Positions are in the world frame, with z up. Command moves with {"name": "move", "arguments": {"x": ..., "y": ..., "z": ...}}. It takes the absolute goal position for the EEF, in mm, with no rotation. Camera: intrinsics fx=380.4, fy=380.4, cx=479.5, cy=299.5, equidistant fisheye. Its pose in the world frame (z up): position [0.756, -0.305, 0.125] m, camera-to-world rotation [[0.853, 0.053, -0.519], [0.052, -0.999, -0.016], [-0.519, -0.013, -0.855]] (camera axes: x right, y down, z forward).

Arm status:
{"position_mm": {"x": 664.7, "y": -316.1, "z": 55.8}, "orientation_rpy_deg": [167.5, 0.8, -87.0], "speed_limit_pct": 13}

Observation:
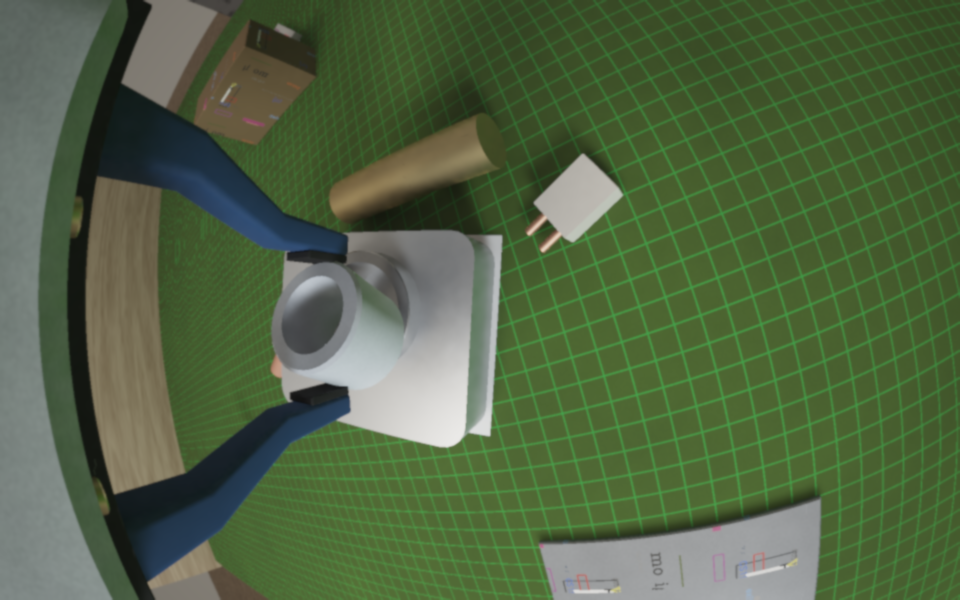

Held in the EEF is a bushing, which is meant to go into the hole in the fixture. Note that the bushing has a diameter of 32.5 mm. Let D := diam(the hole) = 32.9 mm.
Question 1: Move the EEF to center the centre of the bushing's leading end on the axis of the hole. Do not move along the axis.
{"name": "move", "arguments": {"x": 658.4, "y": -307.4, "z": 57.2}}

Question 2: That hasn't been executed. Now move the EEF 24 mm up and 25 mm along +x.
{"name": "move", "arguments": {"x": 689.7, "y": -316.1, "z": 79.8}}
